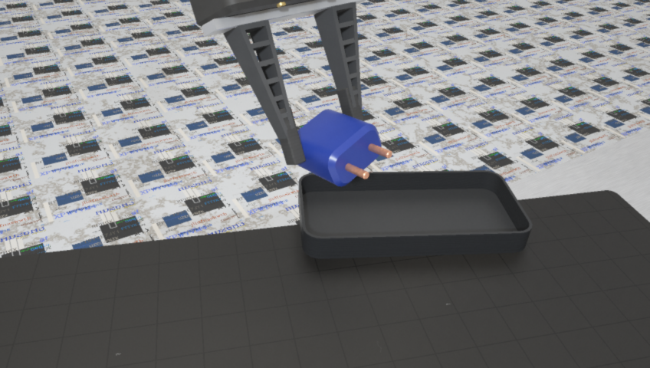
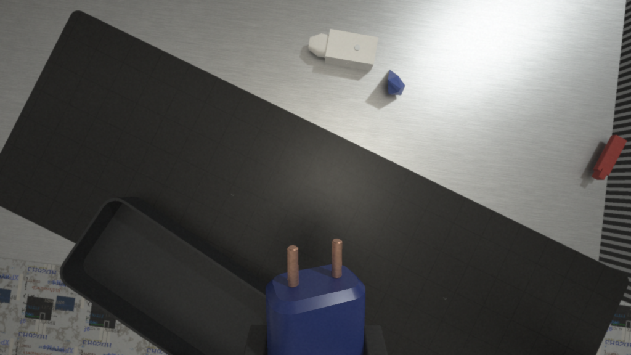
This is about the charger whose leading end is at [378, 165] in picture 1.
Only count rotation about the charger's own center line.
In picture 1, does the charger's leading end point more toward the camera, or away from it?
toward
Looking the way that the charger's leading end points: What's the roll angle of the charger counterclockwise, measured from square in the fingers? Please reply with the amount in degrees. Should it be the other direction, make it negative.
-20
